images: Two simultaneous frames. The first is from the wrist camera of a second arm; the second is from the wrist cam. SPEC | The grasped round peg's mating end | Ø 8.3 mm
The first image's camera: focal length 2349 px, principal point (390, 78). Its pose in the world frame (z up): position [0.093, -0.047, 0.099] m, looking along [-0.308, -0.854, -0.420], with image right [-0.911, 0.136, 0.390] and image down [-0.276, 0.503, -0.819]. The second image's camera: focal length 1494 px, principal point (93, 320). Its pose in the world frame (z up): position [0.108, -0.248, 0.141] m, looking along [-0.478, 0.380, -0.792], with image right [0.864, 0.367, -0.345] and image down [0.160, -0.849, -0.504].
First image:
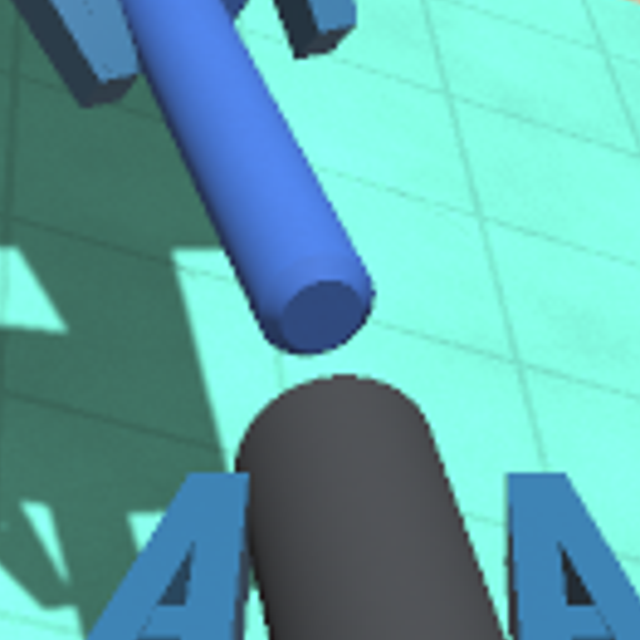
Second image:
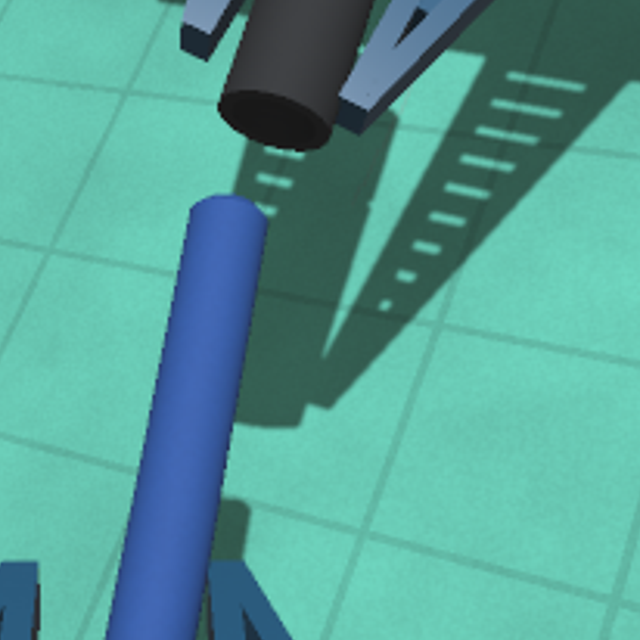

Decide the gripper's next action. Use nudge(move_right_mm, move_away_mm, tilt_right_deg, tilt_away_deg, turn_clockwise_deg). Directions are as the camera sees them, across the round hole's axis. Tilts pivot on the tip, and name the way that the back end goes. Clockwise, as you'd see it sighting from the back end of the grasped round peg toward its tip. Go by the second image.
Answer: nudge(1.4, 3.2, -7, 6, 0)
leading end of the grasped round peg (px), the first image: (322, 316)
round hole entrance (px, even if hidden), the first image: (335, 463)
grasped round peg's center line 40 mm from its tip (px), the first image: (181, 35)
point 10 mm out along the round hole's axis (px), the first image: (311, 379)
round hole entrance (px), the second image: (273, 121)
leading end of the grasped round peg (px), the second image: (230, 207)
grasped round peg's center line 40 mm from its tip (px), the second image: (161, 577)
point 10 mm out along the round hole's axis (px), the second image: (246, 202)
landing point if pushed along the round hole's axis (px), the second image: (265, 105)
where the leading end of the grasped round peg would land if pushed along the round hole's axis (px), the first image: (352, 416)

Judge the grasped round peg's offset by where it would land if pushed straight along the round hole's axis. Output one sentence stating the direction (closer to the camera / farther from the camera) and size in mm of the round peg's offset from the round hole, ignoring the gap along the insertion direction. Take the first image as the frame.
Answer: The round peg is 2.9 mm closer to the camera.
